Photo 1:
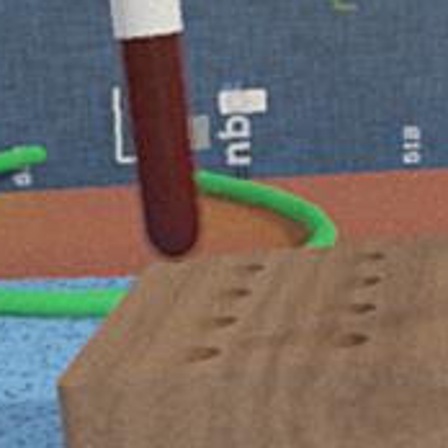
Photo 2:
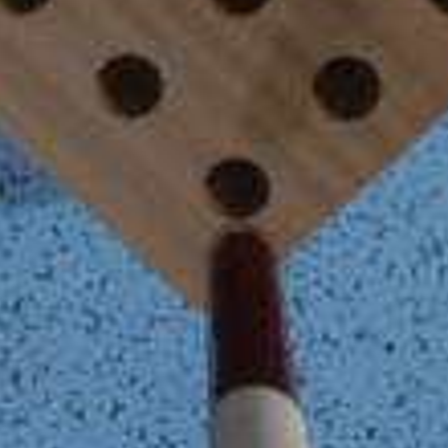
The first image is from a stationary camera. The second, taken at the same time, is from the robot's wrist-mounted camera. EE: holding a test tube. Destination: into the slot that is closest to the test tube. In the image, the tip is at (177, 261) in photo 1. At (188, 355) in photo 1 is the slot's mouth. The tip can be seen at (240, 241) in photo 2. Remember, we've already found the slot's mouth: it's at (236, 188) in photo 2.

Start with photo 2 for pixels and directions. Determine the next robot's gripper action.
It's lined up and straight, so push it straight in.
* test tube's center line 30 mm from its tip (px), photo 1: (151, 53)
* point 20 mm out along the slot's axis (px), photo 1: (170, 220)
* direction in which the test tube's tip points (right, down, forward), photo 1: [0.11, 0.97, 0.22]
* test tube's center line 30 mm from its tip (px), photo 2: (254, 408)
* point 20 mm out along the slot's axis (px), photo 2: (242, 270)
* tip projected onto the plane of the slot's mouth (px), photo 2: (236, 186)
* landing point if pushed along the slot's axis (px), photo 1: (189, 355)
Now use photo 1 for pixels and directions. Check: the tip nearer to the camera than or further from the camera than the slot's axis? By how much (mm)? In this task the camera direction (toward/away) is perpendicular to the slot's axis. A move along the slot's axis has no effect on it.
further, 0.2 mm
